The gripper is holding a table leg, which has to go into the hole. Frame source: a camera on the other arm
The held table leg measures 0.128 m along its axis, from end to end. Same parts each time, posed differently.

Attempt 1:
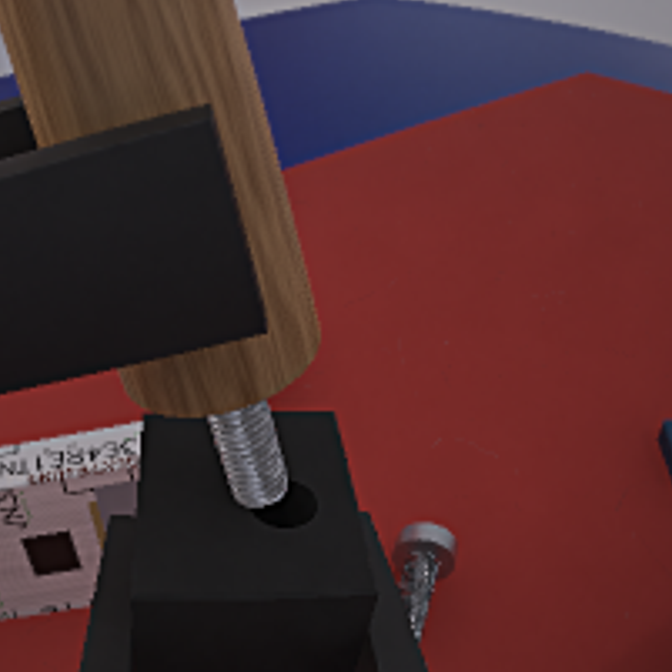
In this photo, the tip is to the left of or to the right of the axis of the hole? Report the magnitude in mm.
Left, 3.3 mm
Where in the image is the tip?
(261, 488)
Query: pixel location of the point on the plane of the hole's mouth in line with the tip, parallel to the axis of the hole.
(260, 494)
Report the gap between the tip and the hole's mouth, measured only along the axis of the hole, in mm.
1.1 mm

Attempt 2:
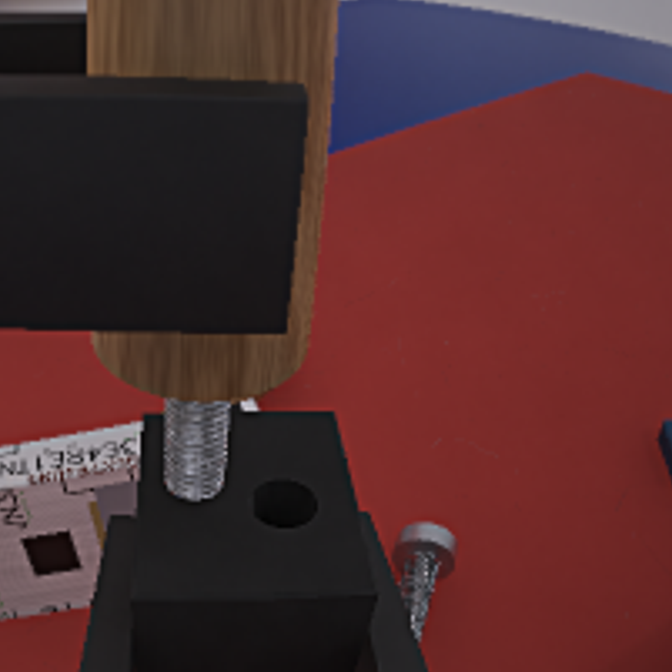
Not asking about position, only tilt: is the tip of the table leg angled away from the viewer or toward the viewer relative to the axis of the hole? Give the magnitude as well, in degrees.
Away, 1°
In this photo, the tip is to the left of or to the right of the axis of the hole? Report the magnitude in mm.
Left, 12.2 mm
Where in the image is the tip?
(194, 480)
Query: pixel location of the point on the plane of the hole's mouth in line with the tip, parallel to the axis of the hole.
(194, 504)
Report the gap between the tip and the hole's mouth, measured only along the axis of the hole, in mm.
4.6 mm

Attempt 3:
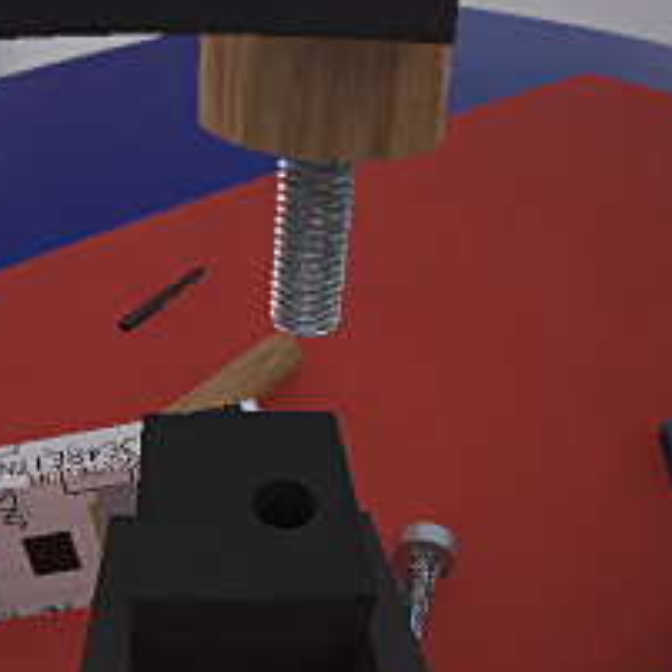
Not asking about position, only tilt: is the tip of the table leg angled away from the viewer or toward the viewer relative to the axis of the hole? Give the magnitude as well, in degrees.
0°
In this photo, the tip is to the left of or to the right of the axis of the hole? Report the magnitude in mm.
0.0 mm
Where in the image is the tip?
(304, 320)
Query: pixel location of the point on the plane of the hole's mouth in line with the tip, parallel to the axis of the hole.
(283, 503)
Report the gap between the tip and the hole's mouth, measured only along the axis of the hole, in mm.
29.6 mm

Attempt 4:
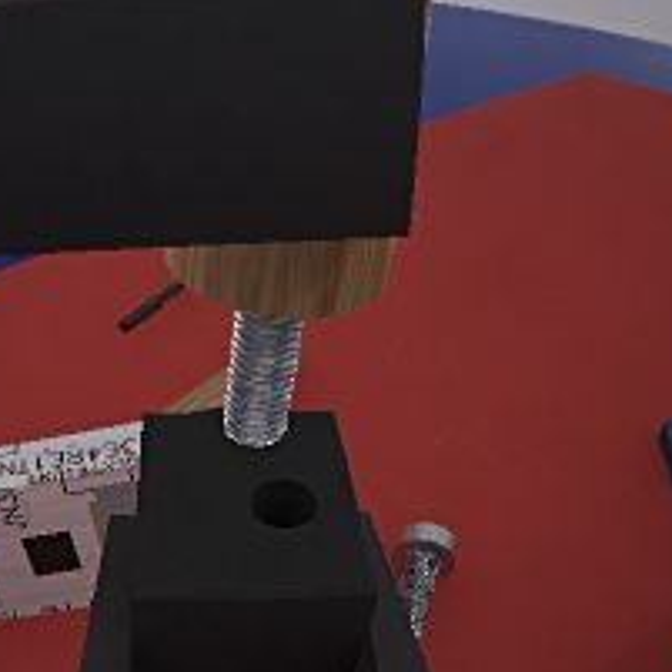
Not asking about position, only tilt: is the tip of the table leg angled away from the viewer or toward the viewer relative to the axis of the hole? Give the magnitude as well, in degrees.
Toward, 1°
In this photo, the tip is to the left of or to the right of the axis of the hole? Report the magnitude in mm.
Left, 4.9 mm
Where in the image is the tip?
(253, 428)
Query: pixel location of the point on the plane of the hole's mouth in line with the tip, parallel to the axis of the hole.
(248, 503)
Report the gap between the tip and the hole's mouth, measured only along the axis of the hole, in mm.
13.5 mm

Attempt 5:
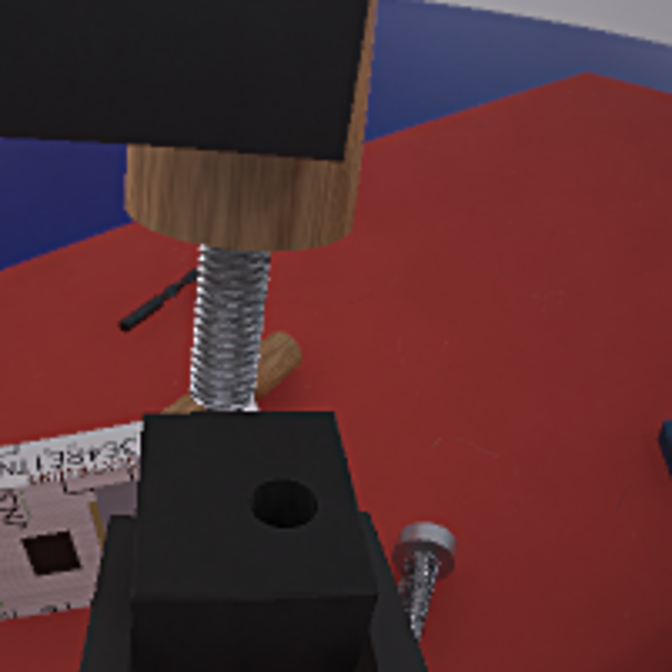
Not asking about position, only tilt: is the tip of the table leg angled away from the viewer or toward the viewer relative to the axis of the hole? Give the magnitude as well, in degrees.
Toward, 5°
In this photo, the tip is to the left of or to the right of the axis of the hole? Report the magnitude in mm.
Left, 9.0 mm
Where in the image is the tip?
(221, 394)
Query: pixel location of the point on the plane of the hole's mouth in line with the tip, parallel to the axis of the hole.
(217, 505)
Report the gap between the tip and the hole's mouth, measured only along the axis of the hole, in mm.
19.1 mm

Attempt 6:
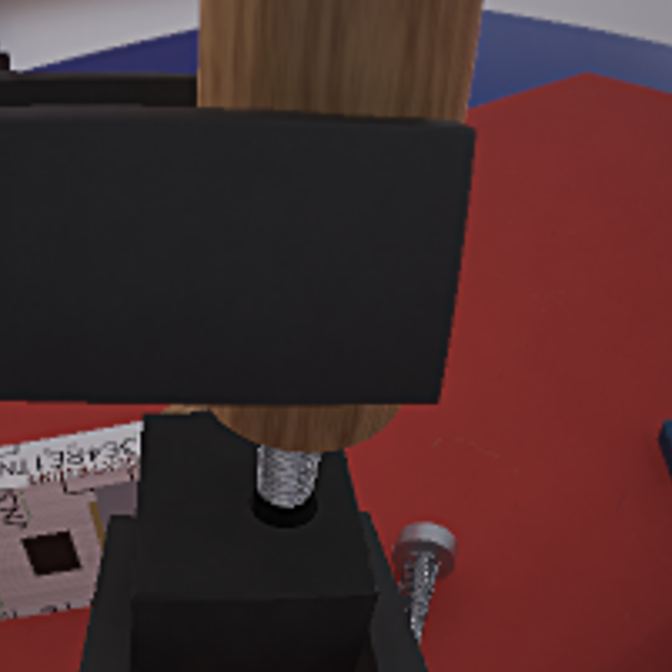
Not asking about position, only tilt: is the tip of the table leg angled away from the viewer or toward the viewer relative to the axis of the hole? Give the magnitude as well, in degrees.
Away, 11°
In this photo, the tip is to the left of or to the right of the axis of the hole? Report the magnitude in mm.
Left, 0.1 mm
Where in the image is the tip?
(284, 484)
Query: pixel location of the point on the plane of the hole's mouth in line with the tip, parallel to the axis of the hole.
(283, 495)
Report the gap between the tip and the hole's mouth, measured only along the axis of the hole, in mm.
2.0 mm
